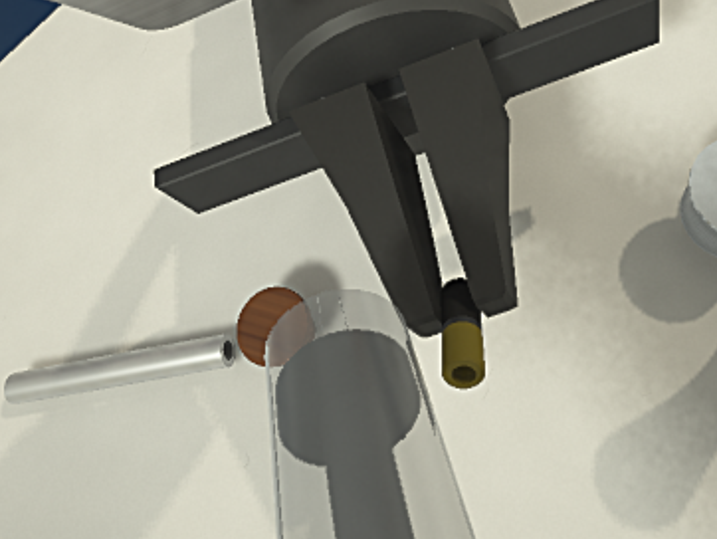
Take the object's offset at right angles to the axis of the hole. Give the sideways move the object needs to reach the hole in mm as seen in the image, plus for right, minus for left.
+25 mm
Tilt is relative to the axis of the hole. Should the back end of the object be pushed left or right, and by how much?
Left, 15°
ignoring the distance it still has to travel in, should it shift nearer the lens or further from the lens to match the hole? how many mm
further from the lens, 19 mm
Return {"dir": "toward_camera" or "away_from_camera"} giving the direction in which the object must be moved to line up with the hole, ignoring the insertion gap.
{"dir": "away_from_camera"}
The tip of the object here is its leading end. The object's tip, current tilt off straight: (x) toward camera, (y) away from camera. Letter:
y
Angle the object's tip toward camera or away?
toward
